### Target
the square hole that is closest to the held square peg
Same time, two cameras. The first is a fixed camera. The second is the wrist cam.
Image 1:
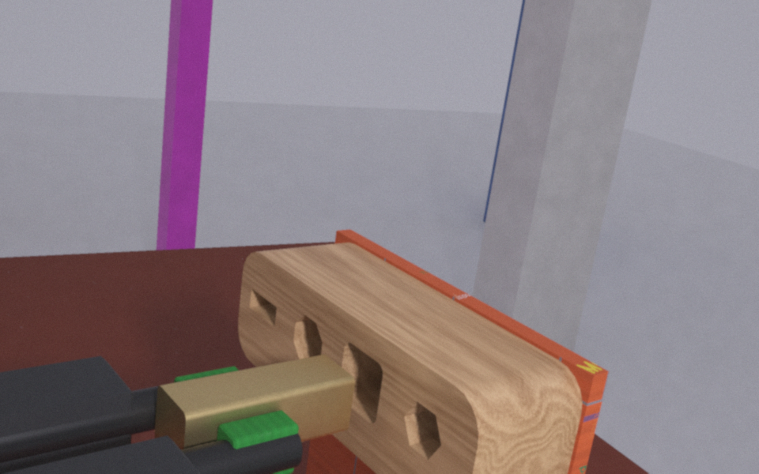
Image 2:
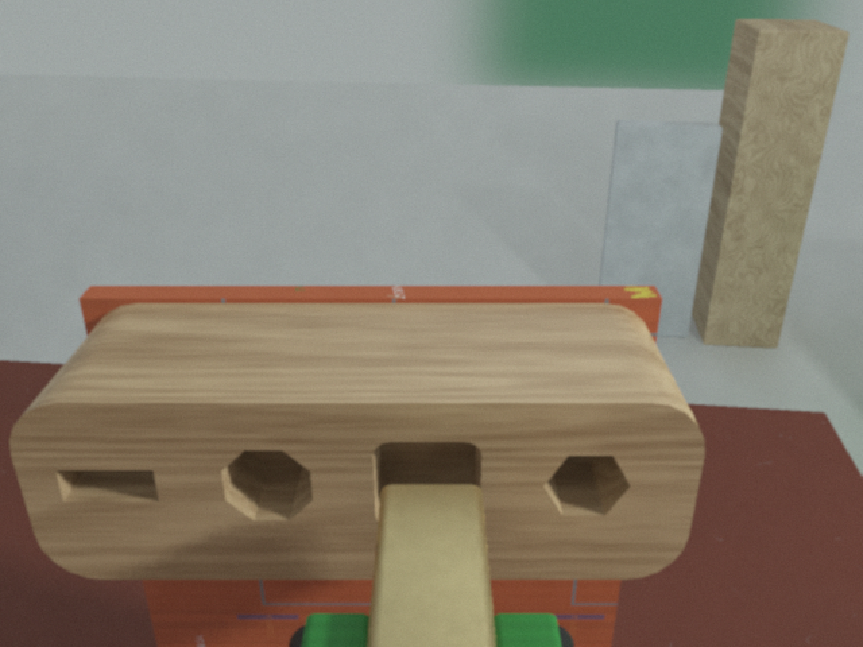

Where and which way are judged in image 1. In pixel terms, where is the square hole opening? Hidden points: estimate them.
(360, 382)
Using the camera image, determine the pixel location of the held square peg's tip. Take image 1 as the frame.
(334, 391)
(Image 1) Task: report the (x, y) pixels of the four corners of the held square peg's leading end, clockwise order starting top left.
(322, 352), (355, 378), (347, 432), (315, 404)
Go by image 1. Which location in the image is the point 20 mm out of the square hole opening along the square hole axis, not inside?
(294, 397)
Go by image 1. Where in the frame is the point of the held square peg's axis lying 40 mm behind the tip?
(188, 424)
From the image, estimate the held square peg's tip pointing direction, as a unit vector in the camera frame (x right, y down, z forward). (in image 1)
[0.79, -0.08, 0.60]
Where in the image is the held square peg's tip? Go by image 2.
(431, 524)
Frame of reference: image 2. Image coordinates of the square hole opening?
(427, 486)
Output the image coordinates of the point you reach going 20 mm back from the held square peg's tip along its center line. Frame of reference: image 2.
(431, 629)
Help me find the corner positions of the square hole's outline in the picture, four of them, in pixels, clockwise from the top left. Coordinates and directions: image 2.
(372, 442), (482, 442), (479, 527), (375, 527)
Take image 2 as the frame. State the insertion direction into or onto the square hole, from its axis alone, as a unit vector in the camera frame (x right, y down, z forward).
[0.00, -0.46, 0.89]
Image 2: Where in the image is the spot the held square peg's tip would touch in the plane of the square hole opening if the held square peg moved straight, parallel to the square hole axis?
(431, 489)
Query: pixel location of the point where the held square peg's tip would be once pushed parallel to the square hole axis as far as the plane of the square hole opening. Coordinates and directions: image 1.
(361, 385)
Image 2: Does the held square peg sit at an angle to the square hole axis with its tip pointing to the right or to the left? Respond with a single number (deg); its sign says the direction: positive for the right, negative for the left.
0
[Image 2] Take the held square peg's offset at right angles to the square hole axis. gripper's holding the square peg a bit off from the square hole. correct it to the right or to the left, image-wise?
to the left
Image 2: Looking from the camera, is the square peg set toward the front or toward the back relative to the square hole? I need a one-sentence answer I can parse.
It is set toward the back.
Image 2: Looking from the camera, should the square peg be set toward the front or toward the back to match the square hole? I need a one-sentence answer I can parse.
It should be set toward the front.
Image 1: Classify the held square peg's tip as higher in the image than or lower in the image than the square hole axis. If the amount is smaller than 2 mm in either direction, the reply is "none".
none
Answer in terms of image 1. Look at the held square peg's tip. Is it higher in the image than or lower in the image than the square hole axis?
Lower
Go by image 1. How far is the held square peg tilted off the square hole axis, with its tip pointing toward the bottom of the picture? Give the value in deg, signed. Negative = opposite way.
0
